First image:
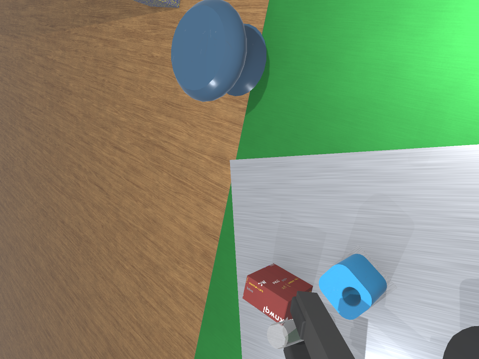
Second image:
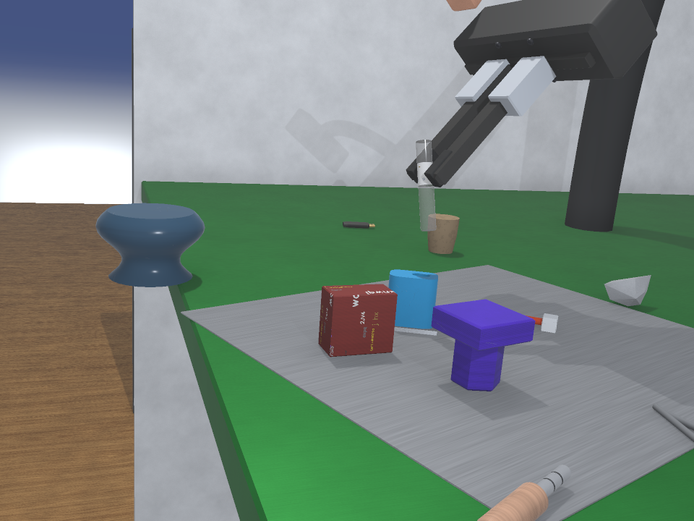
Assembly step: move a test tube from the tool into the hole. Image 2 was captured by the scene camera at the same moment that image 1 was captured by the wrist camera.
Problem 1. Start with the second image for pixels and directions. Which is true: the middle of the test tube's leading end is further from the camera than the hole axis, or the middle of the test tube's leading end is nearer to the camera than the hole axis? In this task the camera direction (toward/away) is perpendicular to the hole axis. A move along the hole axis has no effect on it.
Nearer

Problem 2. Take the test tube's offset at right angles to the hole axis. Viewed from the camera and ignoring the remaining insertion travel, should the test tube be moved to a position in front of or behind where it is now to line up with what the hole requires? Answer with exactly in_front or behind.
behind

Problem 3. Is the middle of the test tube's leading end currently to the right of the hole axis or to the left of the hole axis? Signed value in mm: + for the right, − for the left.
1.9

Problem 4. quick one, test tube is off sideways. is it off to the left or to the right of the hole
to the right

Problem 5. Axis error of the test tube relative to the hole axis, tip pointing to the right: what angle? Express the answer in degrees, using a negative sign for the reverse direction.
9

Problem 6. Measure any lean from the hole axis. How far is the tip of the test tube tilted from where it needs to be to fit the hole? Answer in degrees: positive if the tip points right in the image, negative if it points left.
+9°

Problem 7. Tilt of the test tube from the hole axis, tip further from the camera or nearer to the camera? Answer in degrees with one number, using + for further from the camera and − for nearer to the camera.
-13
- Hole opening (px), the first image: x=351, y=296
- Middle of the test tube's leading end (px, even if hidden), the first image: x=327, y=321
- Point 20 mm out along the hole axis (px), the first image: x=339, y=306
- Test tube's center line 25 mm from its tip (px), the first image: x=309, y=326
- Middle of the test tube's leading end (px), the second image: x=428, y=230
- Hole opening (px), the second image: x=421, y=274
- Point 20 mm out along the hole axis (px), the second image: x=424, y=246
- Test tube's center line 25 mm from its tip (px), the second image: x=426, y=193
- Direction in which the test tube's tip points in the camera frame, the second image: [0.05, 1.00, -0.06]
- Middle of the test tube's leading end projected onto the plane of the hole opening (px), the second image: x=423, y=276
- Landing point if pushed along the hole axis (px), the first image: x=347, y=303

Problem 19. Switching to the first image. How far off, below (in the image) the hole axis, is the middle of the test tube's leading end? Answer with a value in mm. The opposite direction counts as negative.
5.4

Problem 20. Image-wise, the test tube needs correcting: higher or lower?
Higher

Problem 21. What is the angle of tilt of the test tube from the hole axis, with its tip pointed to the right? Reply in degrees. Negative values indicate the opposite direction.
-2

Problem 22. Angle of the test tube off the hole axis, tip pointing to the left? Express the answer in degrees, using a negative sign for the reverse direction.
2
